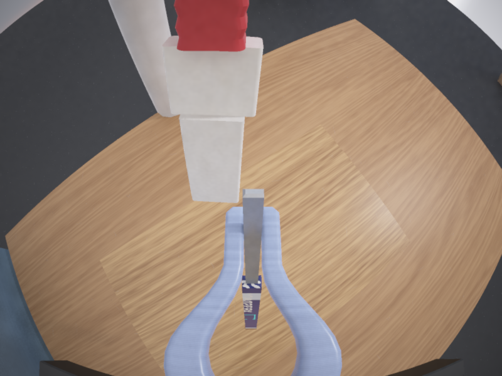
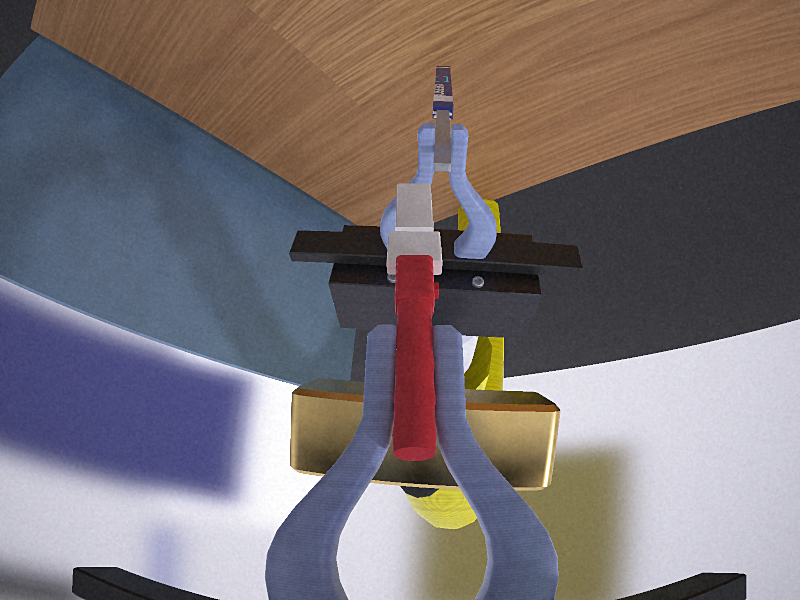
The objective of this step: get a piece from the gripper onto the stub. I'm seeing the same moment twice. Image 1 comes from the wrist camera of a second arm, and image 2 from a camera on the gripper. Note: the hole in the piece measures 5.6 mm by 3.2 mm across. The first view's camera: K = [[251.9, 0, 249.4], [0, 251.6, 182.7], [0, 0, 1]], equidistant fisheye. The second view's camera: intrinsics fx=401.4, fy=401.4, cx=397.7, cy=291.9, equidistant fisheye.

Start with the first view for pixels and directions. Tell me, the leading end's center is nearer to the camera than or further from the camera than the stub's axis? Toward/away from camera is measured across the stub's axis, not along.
Nearer

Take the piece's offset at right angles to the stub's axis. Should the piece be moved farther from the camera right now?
Yes

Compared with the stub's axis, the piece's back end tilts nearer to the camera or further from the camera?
Nearer

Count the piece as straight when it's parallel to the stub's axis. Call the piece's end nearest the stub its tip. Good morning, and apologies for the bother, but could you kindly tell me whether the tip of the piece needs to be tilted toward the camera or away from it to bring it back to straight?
Toward

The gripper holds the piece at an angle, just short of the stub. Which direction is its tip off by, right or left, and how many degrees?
Left, 3.9 degrees

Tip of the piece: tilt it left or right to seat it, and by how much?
Right by 3.9°

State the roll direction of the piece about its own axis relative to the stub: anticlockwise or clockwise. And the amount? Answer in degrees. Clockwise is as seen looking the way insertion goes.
0.0°

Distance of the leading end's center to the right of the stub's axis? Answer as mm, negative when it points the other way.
-8.1

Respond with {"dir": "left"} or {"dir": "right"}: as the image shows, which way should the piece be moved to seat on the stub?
{"dir": "right"}
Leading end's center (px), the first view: [216, 188]
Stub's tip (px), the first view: [253, 191]
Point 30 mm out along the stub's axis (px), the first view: [254, 69]
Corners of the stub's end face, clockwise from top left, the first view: [245, 189], [261, 189], [261, 193], [245, 193]
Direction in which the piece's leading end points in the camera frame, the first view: [-0.07, 0.62, 0.78]
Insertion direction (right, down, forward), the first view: [0.00, 0.69, 0.73]
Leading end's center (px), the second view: [413, 193]
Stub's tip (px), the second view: [442, 168]
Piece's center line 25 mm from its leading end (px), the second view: [414, 251]
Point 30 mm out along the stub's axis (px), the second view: [440, 222]
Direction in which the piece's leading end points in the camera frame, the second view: [0.03, -0.73, 0.68]
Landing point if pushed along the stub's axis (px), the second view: [415, 183]
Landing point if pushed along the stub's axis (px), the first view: [219, 208]

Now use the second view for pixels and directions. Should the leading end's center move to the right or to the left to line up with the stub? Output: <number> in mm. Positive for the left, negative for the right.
-7.4

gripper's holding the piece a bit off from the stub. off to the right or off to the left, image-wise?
to the left
